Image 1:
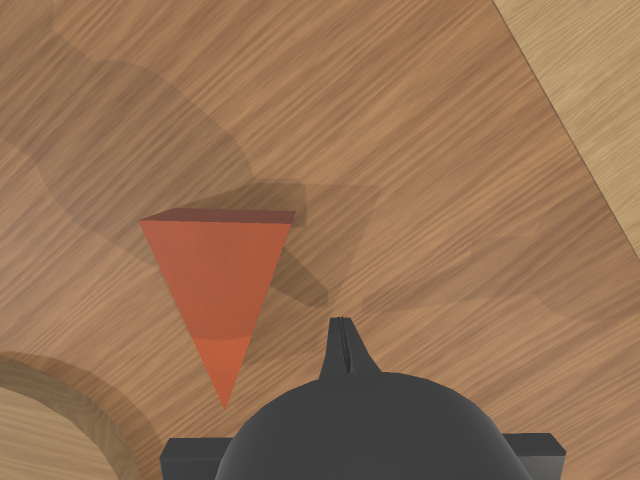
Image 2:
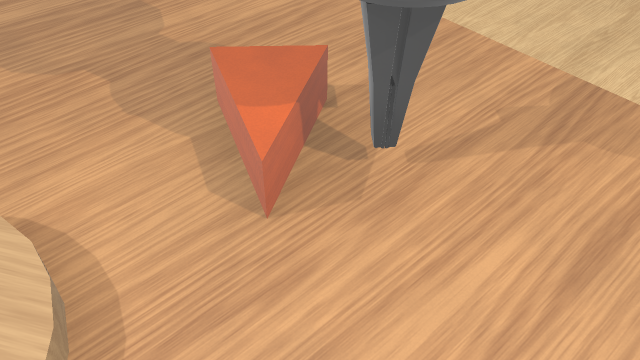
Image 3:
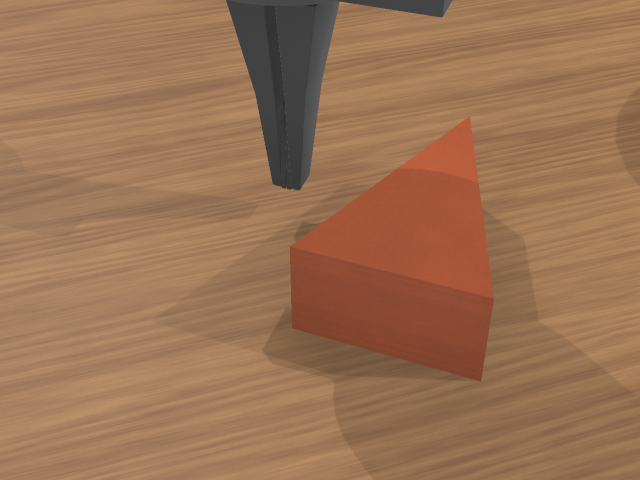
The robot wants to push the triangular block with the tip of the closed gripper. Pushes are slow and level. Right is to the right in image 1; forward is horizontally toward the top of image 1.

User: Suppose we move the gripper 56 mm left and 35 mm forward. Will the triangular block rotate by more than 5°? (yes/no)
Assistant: yes

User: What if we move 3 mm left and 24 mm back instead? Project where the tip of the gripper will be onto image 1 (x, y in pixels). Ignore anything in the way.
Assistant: (332, 372)

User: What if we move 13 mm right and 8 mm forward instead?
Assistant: (370, 308)
